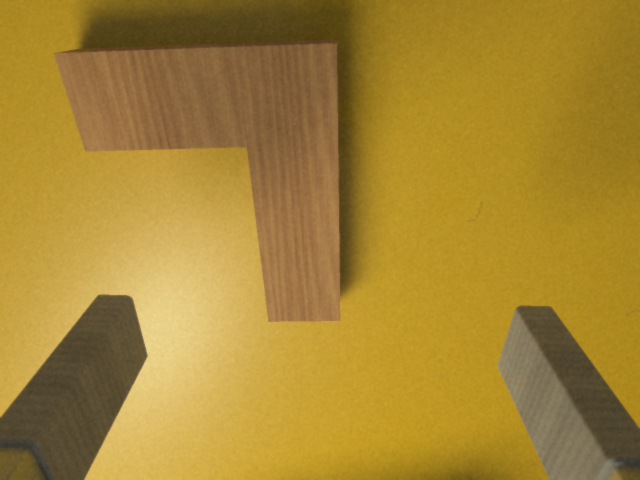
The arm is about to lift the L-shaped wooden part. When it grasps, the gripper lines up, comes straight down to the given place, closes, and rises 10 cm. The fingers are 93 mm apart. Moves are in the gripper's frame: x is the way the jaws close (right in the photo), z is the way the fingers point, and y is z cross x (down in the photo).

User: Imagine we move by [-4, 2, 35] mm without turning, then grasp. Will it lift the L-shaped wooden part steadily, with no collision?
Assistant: Yes

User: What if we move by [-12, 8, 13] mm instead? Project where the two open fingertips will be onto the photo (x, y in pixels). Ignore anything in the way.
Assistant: [125, 316] and [441, 325]
